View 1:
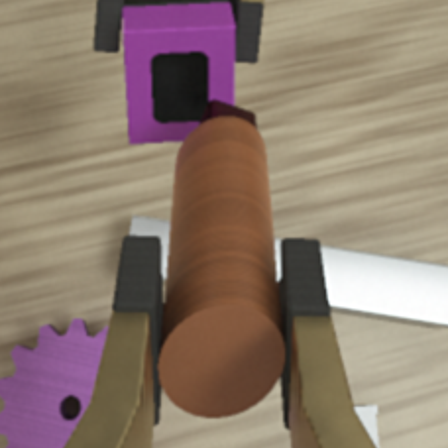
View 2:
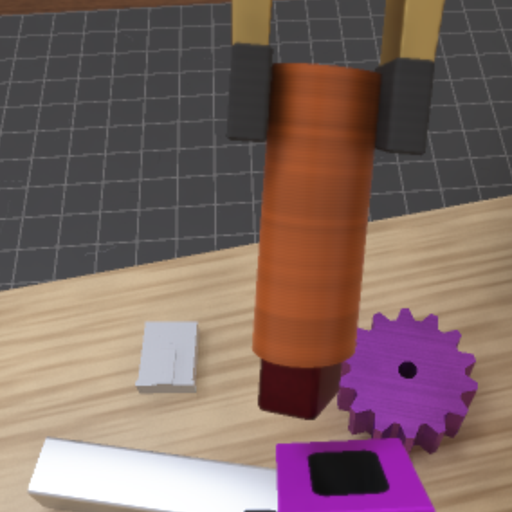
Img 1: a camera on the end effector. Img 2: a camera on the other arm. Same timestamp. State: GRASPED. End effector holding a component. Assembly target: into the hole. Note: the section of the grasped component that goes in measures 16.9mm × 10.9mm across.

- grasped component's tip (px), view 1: (220, 135)
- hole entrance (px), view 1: (180, 88)
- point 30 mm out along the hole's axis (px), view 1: (189, 177)
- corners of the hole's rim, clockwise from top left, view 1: (150, 53), (209, 50), (209, 121), (152, 124)
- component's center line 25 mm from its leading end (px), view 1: (220, 211)
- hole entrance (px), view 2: (346, 471)
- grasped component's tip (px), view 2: (299, 400)
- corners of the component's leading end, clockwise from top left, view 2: (257, 409), (287, 381), (339, 391), (313, 421)
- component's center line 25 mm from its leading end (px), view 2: (311, 266)
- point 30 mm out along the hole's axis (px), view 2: (343, 306)
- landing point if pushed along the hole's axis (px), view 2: (301, 464)
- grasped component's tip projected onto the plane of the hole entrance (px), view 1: (214, 101)

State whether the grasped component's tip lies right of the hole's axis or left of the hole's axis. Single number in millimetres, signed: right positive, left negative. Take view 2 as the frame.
-8

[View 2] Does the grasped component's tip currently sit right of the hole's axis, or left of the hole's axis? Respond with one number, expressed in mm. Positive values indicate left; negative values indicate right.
8

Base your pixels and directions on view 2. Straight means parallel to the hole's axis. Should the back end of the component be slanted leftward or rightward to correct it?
It should be slanted leftward.

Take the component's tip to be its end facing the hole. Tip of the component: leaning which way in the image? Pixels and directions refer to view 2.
Left

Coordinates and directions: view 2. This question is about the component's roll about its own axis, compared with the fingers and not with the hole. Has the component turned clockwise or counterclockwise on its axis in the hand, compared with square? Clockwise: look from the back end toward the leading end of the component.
clockwise

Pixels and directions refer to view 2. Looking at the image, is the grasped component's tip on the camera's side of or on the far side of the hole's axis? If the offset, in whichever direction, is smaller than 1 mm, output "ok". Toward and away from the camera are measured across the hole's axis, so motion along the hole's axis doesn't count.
far side

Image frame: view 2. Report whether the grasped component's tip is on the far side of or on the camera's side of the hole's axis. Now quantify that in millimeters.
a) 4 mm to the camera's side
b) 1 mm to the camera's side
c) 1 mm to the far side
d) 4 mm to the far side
d

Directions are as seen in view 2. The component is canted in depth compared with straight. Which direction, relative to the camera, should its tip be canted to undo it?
Toward the camera

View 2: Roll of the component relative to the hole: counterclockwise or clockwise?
clockwise

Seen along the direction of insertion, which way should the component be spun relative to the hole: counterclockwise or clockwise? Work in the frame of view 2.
It should be spun counterclockwise.

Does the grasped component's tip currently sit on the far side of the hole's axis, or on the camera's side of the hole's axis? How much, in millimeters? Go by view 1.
5 mm to the far side

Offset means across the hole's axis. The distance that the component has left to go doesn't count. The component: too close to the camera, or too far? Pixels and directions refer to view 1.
Too far

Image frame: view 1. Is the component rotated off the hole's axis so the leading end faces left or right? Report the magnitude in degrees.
5.5° right

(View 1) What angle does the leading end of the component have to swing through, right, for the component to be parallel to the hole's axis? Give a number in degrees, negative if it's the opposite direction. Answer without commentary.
-5.5
